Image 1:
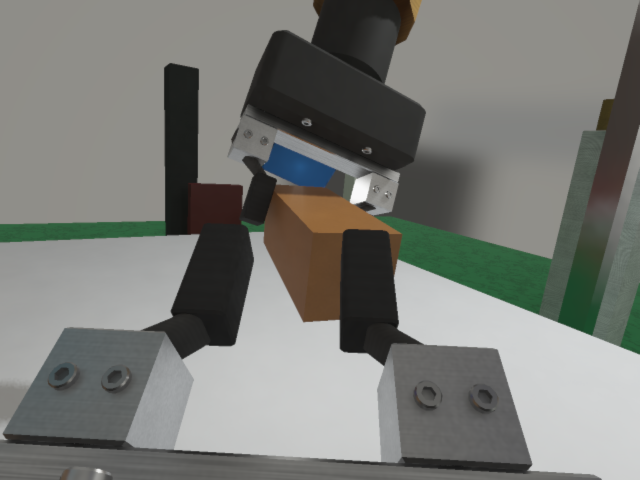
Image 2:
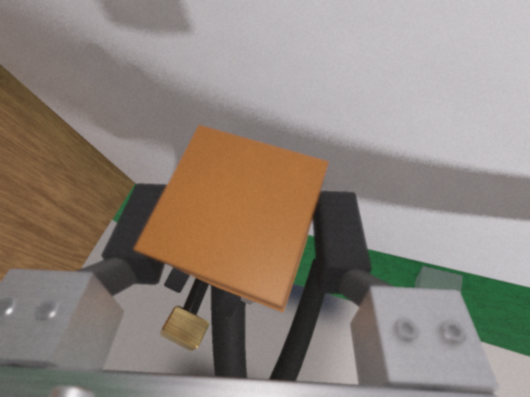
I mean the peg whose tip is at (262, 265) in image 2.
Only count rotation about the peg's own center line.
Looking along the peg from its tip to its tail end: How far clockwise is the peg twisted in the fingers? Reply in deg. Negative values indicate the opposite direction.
-17
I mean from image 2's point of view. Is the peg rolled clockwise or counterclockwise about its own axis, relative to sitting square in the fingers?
Clockwise
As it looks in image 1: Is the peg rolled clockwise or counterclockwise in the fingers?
Counterclockwise
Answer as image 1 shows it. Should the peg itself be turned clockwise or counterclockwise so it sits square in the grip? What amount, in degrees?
Clockwise, 17°
